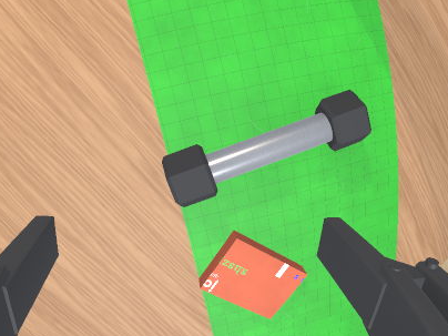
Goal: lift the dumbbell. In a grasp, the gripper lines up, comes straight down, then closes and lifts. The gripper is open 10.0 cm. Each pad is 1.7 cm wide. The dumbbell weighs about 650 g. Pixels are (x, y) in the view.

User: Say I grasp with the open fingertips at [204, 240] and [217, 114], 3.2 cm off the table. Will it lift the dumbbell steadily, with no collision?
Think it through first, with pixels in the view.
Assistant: Way in: clear.
The fingers overlap it by 0.7 cm from their tips.
They meet a corner or a slope.
That's too steep for friction to hold.
Answer: No.
